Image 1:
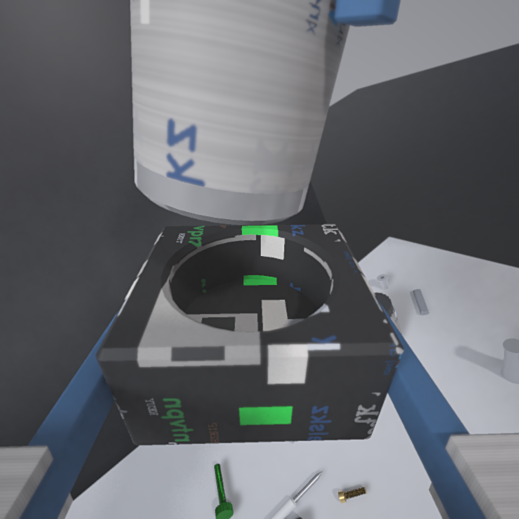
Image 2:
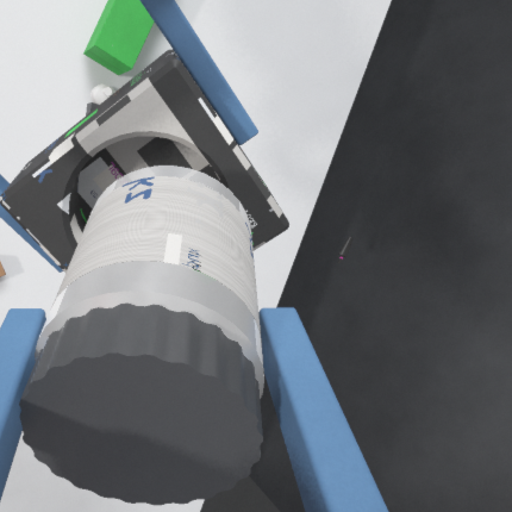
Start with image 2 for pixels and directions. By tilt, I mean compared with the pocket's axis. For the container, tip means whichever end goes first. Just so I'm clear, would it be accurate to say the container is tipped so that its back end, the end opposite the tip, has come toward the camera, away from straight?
No
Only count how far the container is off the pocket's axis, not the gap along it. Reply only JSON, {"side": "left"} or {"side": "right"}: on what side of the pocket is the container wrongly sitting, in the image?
{"side": "right"}
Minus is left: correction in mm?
-7 mm
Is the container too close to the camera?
Yes.
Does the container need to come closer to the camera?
No.
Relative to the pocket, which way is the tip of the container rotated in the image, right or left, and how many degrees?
Right, 6 degrees
